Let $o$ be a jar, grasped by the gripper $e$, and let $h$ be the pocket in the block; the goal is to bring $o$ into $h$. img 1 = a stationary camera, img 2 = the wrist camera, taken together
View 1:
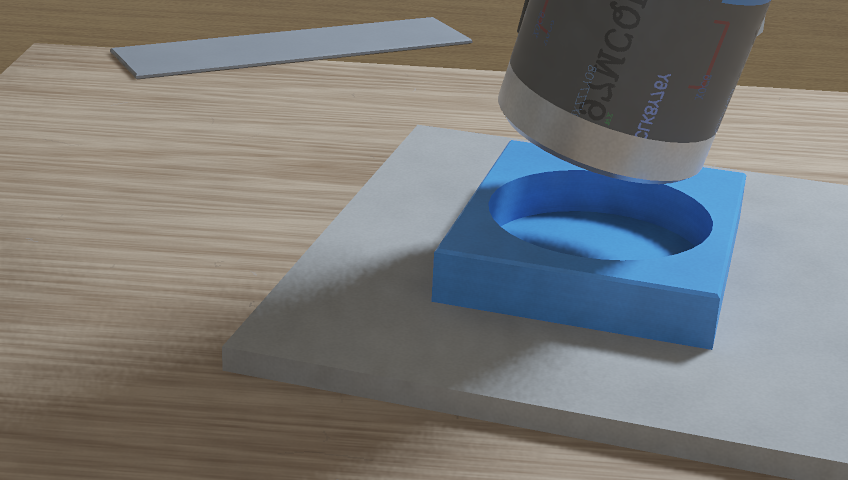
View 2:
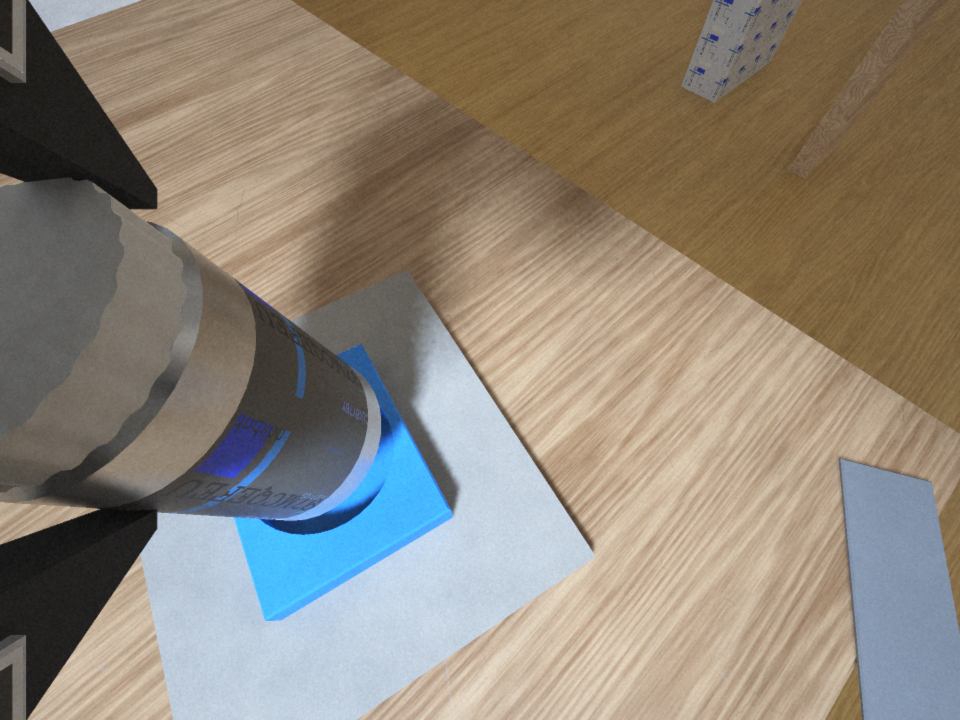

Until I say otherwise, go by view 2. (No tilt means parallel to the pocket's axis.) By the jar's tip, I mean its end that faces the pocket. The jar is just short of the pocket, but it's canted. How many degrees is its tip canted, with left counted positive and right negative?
-11°
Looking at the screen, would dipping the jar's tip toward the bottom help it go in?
Yes
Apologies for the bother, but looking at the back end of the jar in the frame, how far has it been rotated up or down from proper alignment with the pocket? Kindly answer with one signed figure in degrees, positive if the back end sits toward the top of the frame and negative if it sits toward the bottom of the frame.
-8°
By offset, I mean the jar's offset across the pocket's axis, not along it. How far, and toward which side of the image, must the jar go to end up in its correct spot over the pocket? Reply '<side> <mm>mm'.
left 3.3mm
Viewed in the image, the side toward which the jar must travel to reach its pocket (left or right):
Left
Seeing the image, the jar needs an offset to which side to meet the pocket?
The left
